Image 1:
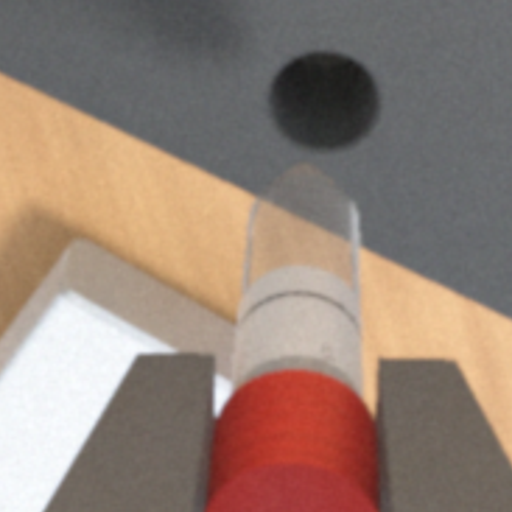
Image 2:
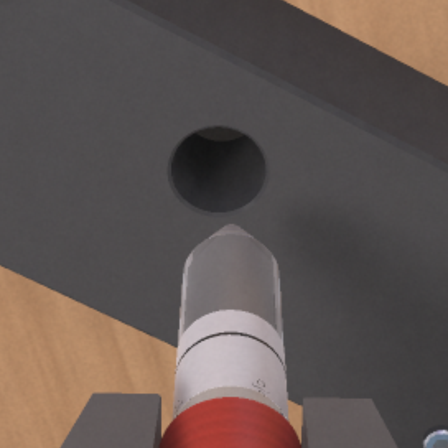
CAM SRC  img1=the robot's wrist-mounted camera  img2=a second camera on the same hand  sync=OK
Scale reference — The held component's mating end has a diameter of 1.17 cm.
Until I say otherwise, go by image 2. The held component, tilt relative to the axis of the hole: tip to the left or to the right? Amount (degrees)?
0°
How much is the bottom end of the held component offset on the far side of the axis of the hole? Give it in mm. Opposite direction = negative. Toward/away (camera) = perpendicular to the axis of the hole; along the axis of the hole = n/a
0
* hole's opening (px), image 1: (323, 102)
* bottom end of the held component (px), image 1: (305, 173)
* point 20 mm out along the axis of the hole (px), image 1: (323, 185)
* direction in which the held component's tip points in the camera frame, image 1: [0.02, -0.36, 0.93]
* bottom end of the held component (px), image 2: (231, 234)
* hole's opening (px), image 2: (218, 171)
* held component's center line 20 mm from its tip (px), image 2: (230, 319)
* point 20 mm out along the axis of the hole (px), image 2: (215, 242)
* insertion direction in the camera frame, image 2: [0.01, -0.34, 0.94]
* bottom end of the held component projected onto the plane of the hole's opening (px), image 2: (232, 172)
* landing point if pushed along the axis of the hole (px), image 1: (307, 101)
